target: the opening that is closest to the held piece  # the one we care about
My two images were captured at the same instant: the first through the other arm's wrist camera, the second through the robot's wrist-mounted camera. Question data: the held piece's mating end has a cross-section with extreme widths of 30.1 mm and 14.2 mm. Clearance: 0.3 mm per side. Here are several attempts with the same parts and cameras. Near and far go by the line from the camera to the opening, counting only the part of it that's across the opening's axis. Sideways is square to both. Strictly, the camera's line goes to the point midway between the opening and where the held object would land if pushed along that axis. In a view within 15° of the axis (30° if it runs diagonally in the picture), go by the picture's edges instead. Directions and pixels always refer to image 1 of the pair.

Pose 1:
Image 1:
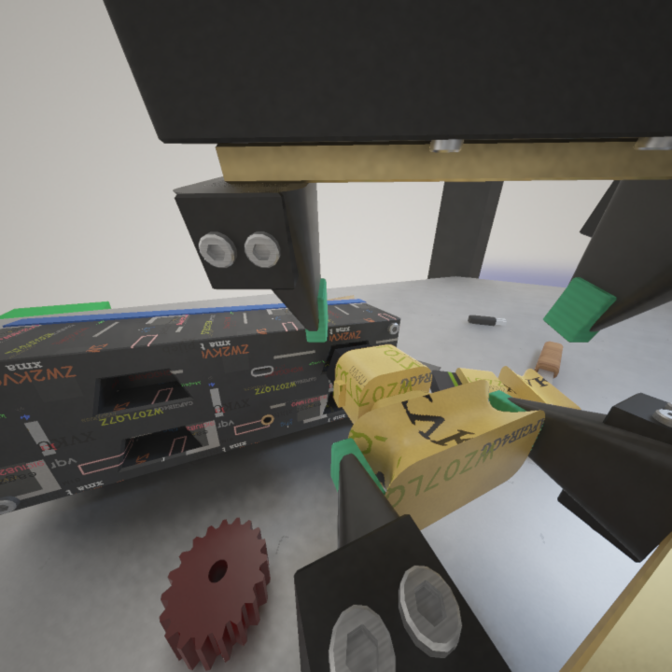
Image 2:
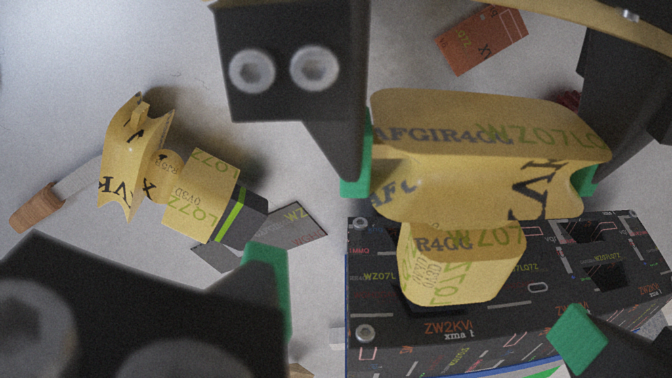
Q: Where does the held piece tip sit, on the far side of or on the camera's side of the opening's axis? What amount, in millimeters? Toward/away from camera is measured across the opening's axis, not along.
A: 0 mm
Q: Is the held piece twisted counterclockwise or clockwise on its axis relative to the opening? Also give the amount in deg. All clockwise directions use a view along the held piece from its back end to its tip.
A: 0°
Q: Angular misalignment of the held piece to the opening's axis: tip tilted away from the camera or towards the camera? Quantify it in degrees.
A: 0°
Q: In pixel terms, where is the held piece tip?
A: (351, 357)
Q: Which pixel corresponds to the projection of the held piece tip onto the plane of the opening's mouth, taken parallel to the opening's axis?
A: (349, 356)
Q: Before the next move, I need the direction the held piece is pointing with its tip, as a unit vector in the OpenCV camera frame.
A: [-0.39, -0.35, 0.85]

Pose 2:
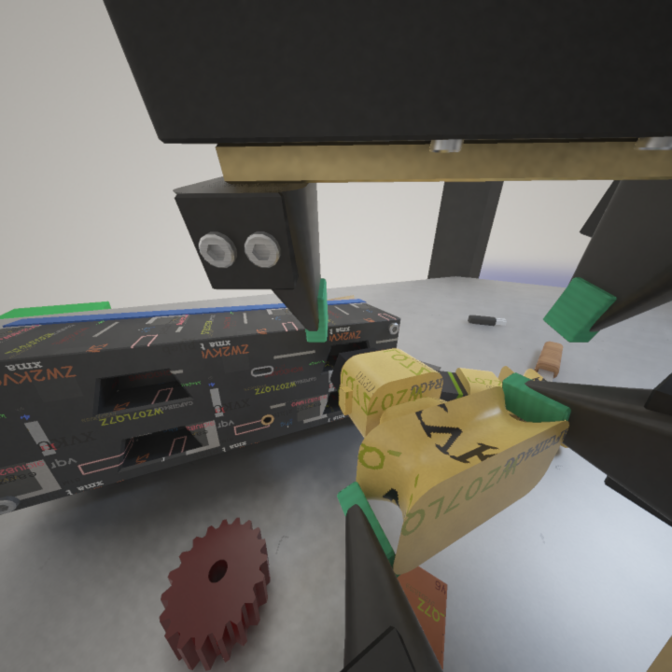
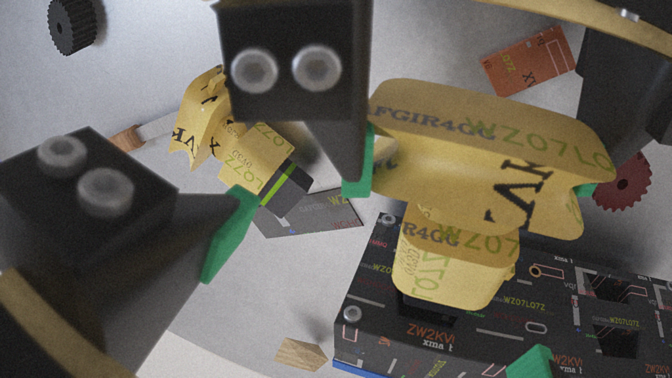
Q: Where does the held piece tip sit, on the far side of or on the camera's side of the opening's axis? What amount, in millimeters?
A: 0 mm
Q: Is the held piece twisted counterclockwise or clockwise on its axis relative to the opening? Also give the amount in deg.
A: 0°
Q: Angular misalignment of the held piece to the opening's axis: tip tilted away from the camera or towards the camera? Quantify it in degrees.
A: 0°
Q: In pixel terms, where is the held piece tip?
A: (355, 361)
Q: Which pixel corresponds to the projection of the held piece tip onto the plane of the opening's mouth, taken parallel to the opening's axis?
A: (349, 356)
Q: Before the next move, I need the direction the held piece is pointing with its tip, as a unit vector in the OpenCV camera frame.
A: [-0.39, -0.34, 0.85]

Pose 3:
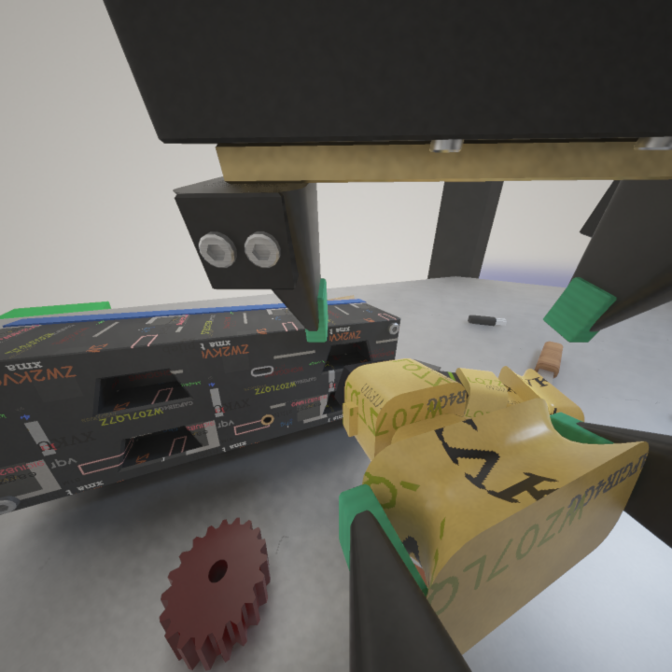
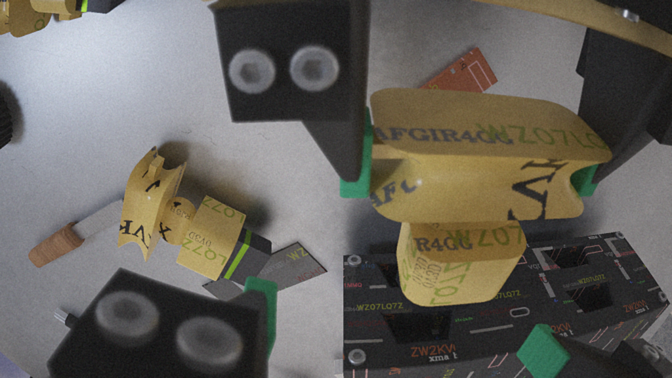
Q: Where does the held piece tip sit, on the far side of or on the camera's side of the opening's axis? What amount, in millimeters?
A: Camera's side, 2 mm
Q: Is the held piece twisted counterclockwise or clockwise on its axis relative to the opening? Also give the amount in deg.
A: 0°
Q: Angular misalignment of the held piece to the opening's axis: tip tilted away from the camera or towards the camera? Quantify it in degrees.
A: Away, 6°
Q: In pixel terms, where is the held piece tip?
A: (363, 375)
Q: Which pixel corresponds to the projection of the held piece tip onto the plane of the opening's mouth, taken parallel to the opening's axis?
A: (344, 357)
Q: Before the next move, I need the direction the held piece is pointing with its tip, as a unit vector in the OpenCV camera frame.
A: [-0.35, -0.24, 0.90]

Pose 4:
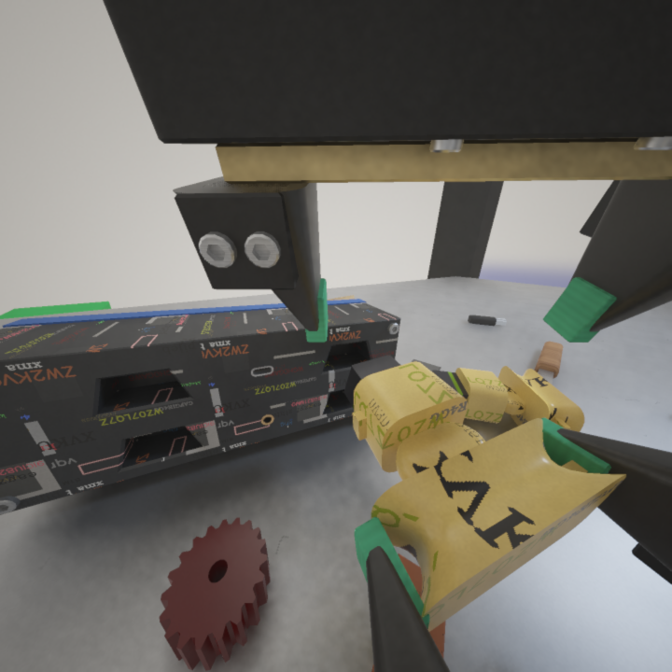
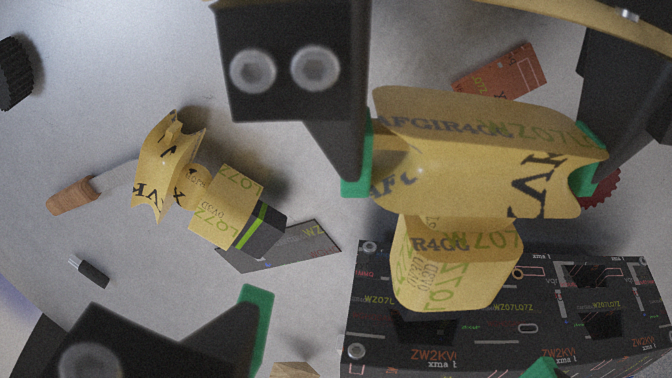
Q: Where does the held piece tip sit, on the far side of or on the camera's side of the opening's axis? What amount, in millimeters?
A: Far side, 3 mm
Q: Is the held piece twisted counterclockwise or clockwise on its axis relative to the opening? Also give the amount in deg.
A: Counterclockwise, 8°
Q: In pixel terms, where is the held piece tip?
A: (370, 371)
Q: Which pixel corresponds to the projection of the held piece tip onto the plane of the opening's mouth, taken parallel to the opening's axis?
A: (354, 356)
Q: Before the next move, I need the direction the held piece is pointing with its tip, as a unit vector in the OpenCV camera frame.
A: [-0.34, -0.43, 0.84]

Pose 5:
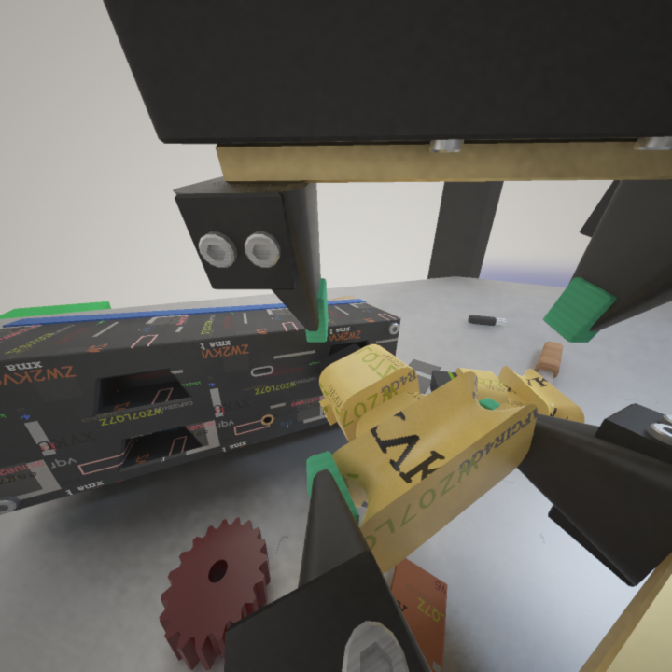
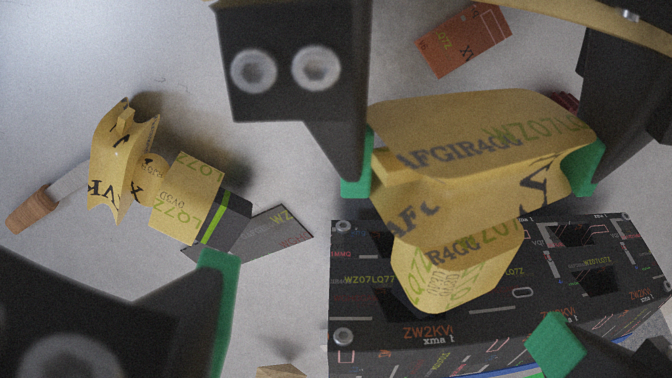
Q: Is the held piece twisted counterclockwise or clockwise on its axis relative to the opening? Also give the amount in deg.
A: Counterclockwise, 19°
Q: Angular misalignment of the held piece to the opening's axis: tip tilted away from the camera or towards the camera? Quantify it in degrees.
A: 0°
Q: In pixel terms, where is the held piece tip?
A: (340, 361)
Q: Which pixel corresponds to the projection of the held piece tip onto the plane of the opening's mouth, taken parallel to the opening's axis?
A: (338, 359)
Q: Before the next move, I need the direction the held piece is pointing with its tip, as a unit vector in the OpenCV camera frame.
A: [-0.39, -0.35, 0.85]
